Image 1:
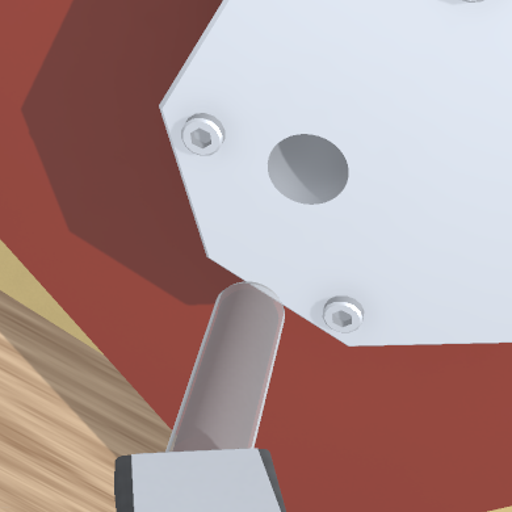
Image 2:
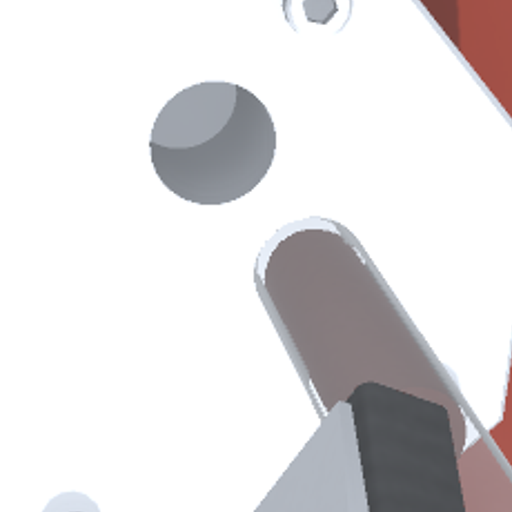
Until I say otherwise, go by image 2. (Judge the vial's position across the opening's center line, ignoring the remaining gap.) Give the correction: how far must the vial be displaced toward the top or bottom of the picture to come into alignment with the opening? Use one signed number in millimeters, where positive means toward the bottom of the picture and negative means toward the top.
-1 mm

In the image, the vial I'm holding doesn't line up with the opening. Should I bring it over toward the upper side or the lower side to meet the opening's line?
upper

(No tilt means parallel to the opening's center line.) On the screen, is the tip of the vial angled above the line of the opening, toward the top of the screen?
Yes

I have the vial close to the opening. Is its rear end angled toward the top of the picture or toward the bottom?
Bottom

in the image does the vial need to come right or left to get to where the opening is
left

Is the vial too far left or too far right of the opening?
right

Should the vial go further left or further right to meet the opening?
left
